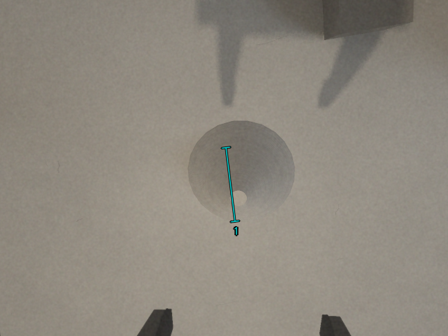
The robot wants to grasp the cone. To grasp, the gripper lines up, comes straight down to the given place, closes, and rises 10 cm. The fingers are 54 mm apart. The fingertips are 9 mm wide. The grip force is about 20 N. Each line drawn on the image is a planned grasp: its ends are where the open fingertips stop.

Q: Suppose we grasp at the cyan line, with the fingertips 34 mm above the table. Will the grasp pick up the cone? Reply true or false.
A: false
